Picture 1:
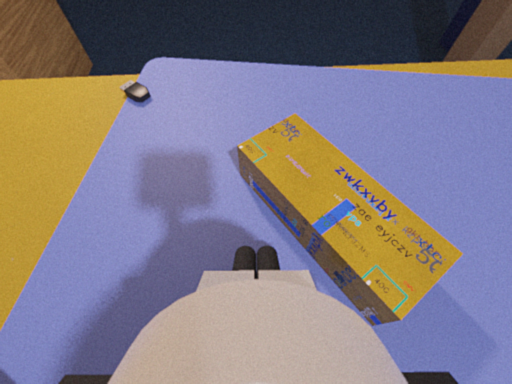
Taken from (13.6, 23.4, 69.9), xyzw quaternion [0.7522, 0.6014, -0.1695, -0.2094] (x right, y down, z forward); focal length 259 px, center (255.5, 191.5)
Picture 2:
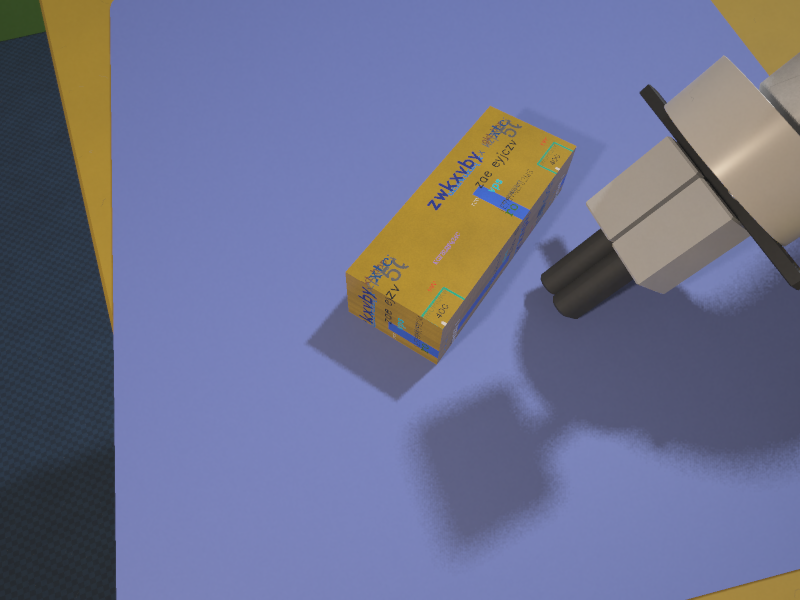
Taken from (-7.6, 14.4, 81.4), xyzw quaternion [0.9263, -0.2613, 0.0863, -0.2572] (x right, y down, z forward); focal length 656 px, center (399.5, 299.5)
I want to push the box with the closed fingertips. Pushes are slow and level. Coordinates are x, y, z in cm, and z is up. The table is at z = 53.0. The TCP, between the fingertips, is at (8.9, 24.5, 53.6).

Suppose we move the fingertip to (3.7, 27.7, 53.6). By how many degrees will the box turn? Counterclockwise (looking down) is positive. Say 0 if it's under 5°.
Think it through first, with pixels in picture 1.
The push goes from (256, 259) to (283, 184).
In picture 1, it goes mostly up.
The center of mass is at (329, 206). Projected to the push's height, it's at (325, 214).
The push's line passes left of the center of mass.
Pushing up, left of the center of mass, turns it clockwise.
Answer: -17

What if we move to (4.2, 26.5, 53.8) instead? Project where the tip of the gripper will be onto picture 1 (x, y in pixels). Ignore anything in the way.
(269, 190)
